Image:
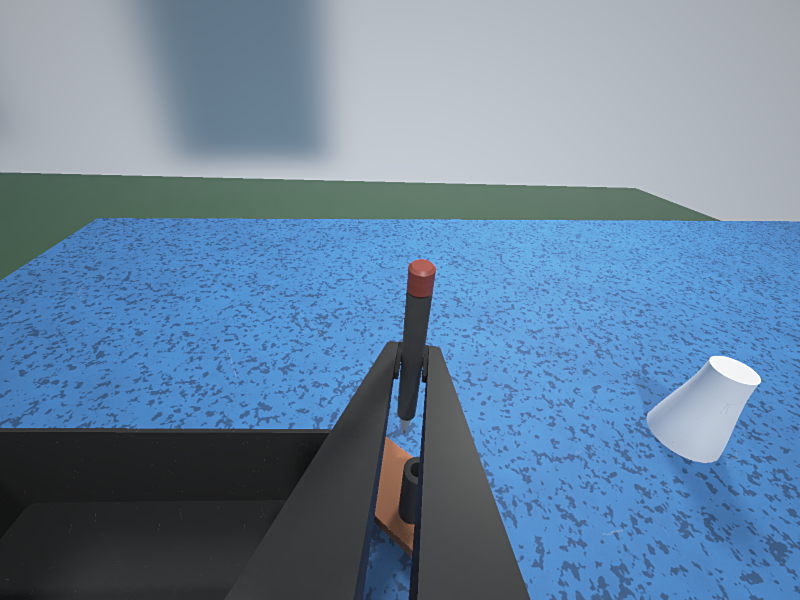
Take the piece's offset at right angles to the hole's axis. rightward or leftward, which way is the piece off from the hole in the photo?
leftward

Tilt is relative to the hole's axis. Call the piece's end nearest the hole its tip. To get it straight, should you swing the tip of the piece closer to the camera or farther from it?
closer

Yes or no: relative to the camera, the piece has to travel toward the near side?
No

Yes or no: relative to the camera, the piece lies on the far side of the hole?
No

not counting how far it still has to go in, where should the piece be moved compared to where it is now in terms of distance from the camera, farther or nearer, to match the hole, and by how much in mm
farther, 8.1 mm
